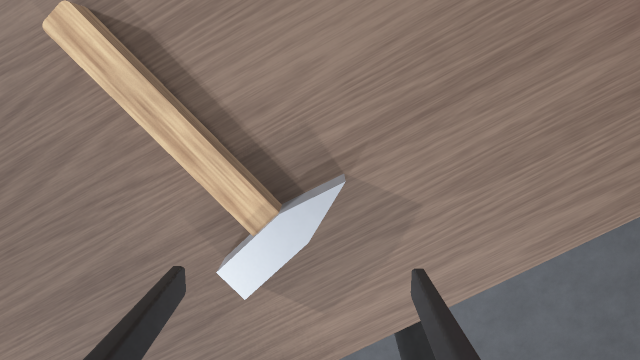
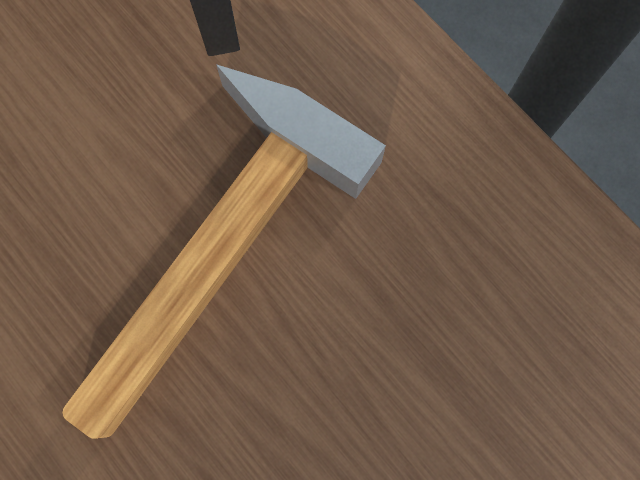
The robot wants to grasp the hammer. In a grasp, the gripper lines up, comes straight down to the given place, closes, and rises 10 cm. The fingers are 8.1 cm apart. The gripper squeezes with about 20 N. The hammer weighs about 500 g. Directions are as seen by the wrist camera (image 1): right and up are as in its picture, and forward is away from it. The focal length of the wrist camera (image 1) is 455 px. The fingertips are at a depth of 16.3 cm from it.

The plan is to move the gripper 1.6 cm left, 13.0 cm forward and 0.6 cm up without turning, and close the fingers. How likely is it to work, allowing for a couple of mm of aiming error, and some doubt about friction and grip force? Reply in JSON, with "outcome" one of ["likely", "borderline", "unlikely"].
{"outcome": "unlikely"}
